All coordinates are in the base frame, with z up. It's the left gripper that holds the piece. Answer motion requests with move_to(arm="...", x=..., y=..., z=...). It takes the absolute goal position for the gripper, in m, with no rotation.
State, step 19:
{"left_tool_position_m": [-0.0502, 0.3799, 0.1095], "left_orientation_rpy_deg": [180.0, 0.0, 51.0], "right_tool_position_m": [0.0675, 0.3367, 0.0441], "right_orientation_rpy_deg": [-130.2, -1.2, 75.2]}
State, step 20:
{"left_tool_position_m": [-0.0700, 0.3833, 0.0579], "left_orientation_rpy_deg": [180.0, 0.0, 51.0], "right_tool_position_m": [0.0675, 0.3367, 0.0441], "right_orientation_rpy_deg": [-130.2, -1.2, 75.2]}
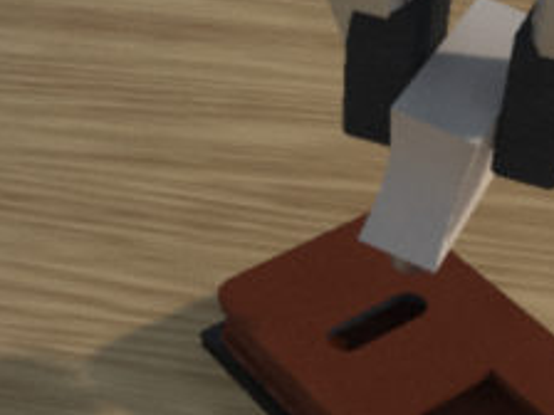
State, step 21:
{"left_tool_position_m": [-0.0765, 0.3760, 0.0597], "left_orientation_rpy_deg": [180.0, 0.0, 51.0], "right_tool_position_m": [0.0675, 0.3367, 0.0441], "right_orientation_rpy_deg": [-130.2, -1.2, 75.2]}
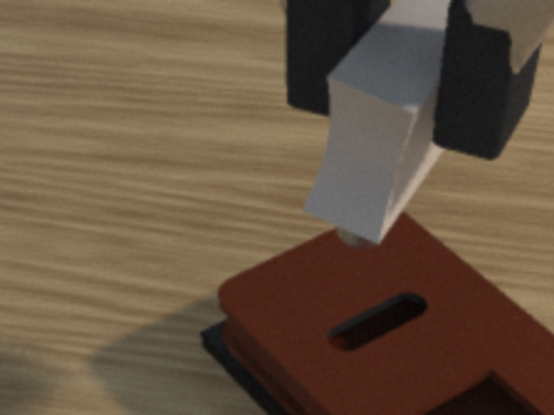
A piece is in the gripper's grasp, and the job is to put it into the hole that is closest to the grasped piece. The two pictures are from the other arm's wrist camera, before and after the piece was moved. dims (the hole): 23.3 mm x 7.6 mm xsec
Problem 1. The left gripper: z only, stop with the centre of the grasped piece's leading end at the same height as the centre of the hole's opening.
move_to(arm="left", x=-0.0765, y=0.3760, z=0.0361)

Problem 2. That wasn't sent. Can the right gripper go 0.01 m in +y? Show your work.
Now at [0.0675, 0.3367, 0.0441]
Move by [0.0000, 0.0100, 0.0000]
x: 0.0675 + 0.0000 = 0.0675
y: 0.3367 + 0.0100 = 0.3467
z: 0.0441 + 0.0000 = 0.0441
Final answer: move_to(arm="right", x=0.0675, y=0.3467, z=0.0441)
